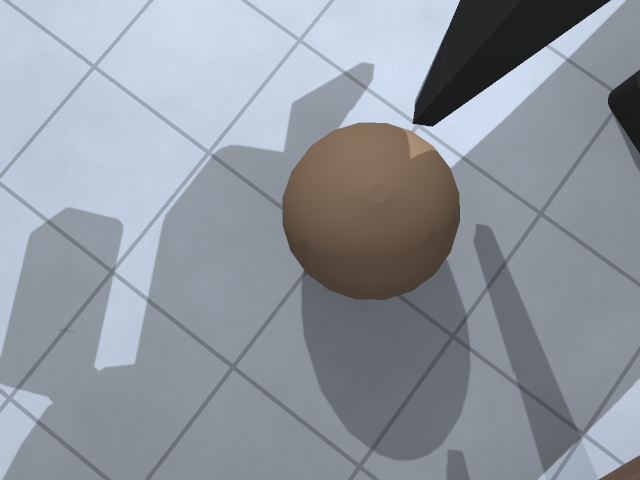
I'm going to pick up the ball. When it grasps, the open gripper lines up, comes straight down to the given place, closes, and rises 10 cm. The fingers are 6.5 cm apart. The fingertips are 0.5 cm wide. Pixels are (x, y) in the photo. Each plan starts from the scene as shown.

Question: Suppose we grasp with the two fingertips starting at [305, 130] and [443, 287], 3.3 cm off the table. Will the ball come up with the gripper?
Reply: Yes.

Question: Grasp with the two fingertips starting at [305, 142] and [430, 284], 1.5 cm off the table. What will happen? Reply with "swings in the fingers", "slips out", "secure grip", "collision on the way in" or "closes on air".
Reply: secure grip

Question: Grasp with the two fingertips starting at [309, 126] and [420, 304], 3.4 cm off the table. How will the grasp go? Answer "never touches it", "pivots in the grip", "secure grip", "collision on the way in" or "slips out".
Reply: secure grip

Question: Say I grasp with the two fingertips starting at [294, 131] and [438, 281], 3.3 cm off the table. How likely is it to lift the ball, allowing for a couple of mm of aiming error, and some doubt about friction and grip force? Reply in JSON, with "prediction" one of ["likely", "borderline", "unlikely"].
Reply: {"prediction": "likely"}
